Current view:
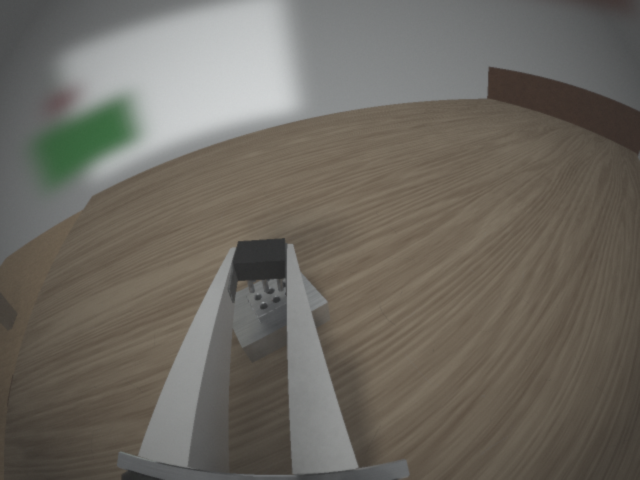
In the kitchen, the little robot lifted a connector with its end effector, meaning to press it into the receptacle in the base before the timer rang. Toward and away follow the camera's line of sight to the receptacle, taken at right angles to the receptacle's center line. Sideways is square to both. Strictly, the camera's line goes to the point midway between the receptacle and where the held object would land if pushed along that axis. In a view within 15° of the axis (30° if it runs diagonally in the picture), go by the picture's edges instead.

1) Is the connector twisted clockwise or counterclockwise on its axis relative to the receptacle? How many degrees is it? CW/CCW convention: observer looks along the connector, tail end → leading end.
Clockwise, 27°
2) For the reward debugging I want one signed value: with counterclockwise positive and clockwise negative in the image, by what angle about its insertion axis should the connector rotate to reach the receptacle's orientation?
27°
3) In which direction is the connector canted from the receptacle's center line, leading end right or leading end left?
Left
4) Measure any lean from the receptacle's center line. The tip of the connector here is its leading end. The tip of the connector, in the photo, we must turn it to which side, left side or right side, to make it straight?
right
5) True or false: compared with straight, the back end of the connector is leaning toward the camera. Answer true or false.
true
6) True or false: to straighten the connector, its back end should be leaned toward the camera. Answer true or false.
false
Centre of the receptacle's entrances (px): x=273, y=294
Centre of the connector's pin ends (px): x=266, y=284
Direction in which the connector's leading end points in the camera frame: [0.00, 0.79, 0.62]
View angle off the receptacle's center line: 44°
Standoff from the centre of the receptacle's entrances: 7.3 mm
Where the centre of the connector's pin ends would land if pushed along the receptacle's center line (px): x=270, y=293
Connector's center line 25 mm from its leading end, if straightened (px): x=255, y=250
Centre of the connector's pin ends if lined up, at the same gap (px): x=270, y=286
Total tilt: 6°
